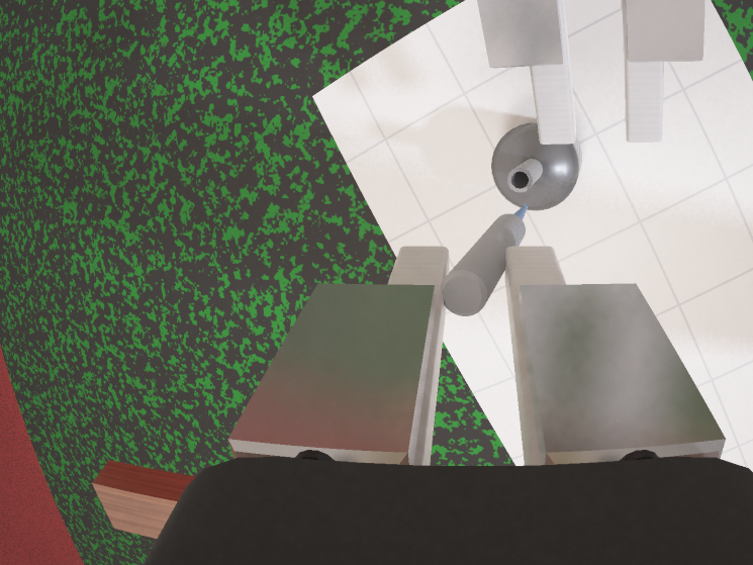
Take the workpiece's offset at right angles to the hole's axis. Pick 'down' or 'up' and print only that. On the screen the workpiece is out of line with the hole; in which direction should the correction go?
up

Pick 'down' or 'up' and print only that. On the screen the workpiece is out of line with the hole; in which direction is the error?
down

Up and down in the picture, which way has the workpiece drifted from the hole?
Down

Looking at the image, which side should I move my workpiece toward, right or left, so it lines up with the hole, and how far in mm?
Left, 4.4 mm

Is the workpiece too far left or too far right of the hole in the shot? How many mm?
Right, 4.4 mm
